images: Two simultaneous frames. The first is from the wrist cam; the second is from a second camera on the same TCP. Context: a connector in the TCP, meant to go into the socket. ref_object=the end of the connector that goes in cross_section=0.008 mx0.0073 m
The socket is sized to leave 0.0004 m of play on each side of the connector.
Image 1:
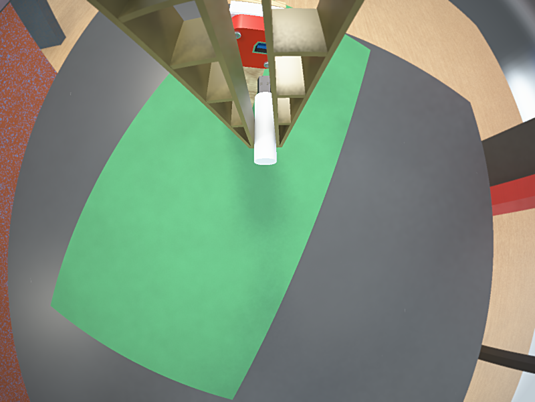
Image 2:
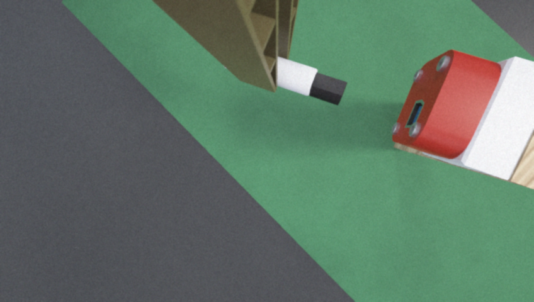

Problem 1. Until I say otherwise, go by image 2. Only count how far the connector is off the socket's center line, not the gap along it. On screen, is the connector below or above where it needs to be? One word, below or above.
below
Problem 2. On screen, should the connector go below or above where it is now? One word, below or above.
above
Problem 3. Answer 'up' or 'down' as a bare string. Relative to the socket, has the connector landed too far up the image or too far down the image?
down
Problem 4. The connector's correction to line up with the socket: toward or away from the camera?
Away
